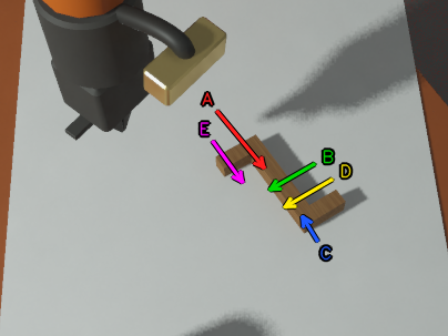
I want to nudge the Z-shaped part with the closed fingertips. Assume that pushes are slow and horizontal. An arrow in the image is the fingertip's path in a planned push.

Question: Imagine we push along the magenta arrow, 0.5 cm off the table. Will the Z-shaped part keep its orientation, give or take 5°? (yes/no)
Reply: no
